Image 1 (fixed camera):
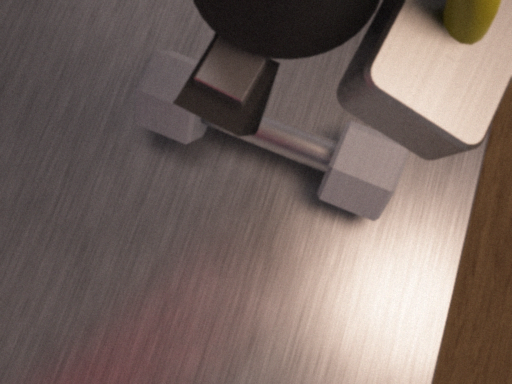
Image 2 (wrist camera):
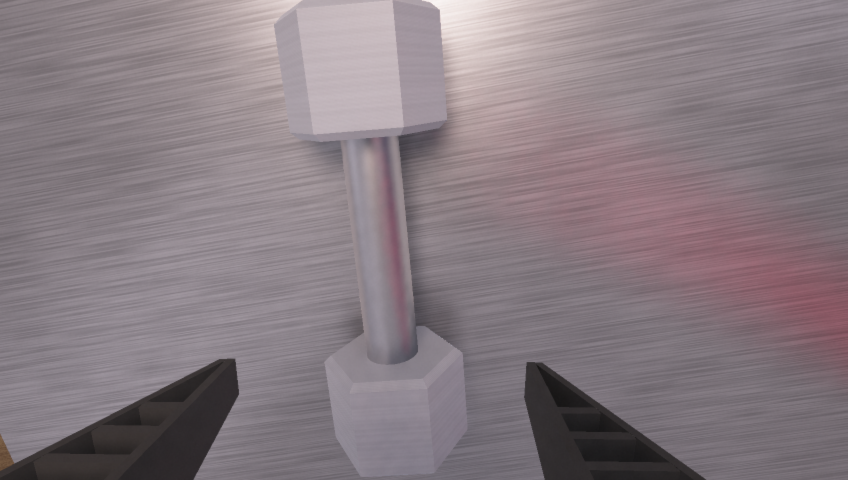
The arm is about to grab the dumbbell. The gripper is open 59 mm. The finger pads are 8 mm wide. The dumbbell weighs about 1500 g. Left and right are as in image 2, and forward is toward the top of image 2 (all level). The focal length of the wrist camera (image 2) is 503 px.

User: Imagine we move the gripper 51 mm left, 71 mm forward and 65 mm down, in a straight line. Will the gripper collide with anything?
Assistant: No.
